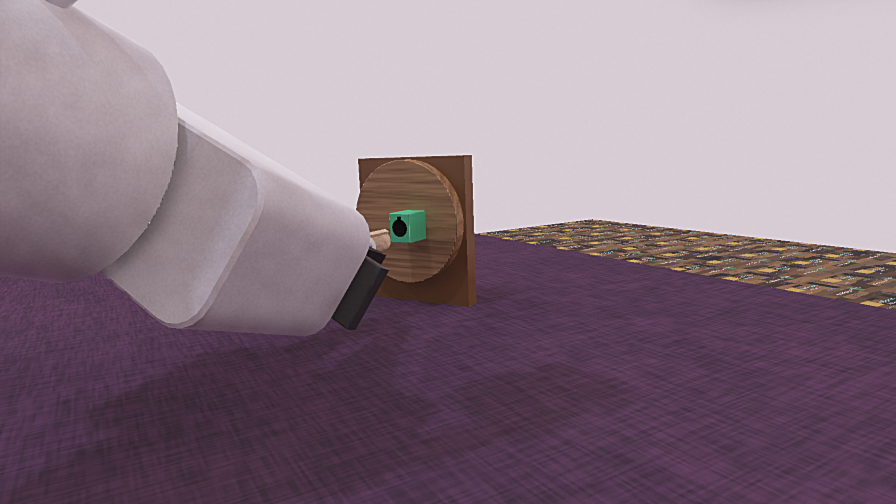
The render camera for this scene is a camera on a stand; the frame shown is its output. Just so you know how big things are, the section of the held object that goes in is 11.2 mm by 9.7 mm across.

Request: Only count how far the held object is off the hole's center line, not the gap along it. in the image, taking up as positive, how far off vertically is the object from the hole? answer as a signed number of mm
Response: -4.5 mm

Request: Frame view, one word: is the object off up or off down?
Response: down

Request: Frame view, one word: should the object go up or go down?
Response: up

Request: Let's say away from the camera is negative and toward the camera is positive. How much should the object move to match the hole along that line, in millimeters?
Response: +1.1 mm

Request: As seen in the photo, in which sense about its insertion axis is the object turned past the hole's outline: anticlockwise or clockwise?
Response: clockwise
